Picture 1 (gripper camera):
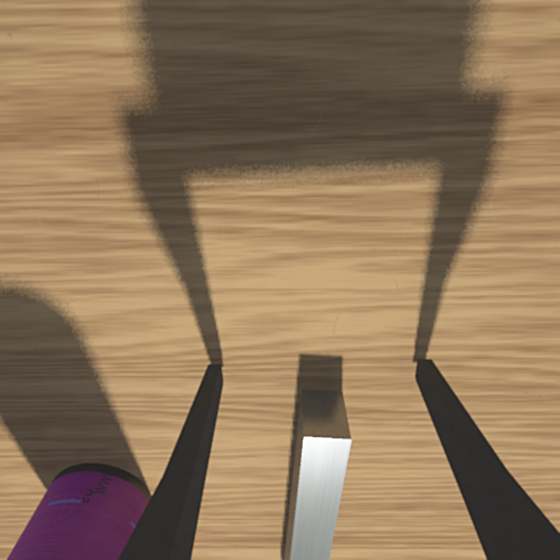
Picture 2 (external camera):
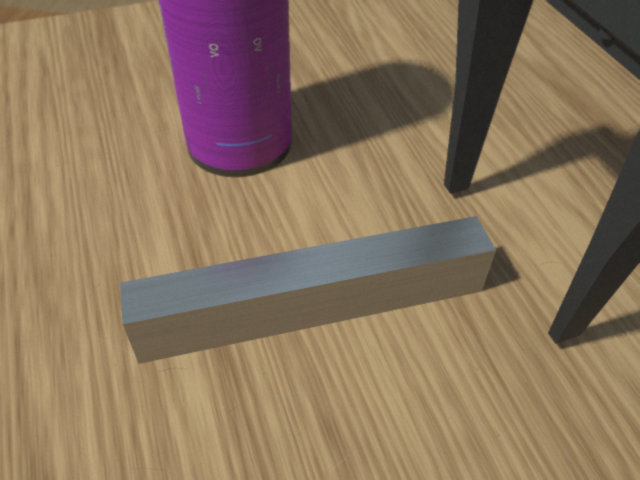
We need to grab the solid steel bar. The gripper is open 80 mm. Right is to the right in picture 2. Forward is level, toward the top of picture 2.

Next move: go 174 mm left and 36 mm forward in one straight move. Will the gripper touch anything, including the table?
Yes
